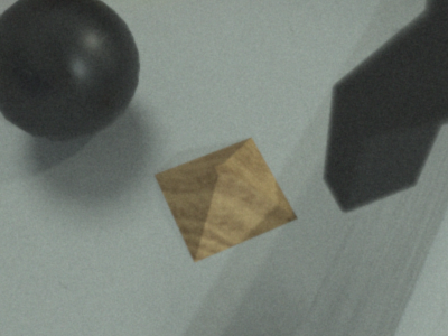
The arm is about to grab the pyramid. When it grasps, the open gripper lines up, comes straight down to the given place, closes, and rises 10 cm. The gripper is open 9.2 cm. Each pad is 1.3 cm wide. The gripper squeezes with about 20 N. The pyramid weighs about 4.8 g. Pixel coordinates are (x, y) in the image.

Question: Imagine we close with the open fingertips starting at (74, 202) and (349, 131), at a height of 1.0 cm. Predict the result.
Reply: It slips out of the fingers as they lift.
